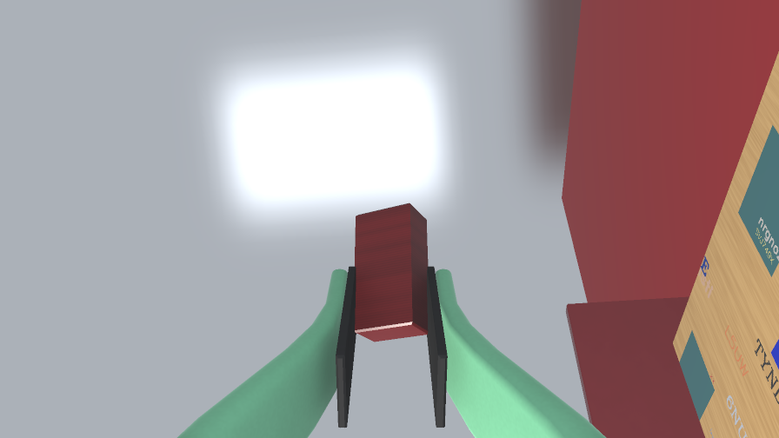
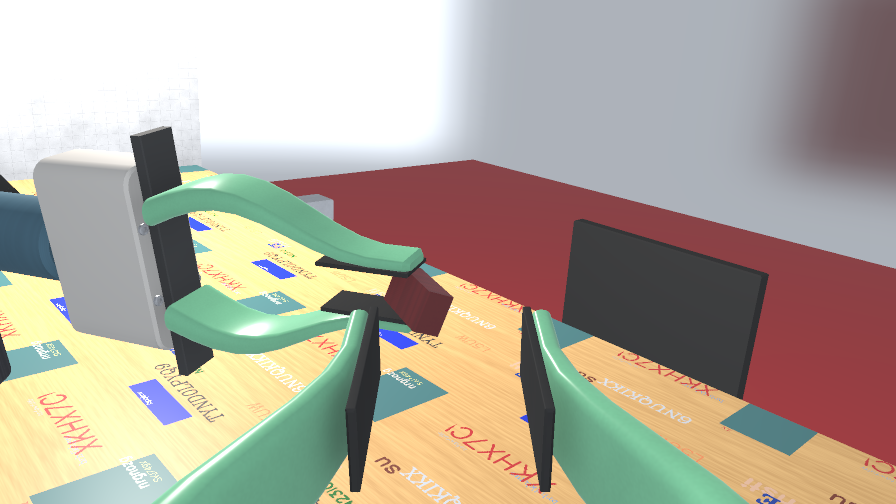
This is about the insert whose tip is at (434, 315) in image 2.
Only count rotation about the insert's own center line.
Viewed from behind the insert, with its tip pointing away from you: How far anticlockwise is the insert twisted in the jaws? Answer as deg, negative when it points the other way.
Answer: 26.4

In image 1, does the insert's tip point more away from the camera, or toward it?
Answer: away

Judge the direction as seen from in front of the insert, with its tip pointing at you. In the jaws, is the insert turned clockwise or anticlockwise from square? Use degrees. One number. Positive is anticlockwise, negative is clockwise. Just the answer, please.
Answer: -26.4

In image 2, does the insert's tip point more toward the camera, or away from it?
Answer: toward

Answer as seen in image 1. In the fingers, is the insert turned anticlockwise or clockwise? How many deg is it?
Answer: 26.4° anticlockwise

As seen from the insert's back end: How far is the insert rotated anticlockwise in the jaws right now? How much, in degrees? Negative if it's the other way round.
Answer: 26.4
